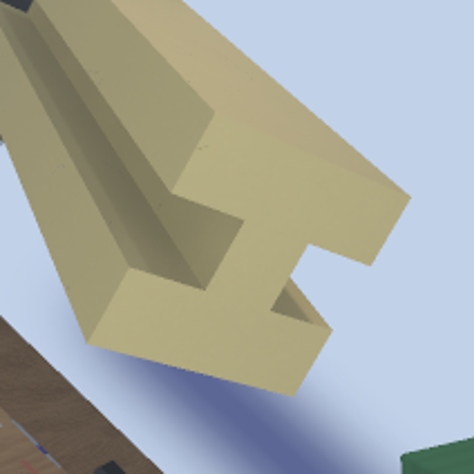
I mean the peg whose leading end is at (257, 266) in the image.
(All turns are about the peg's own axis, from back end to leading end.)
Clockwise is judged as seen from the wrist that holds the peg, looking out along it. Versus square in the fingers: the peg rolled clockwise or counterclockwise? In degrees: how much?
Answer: clockwise, 18°
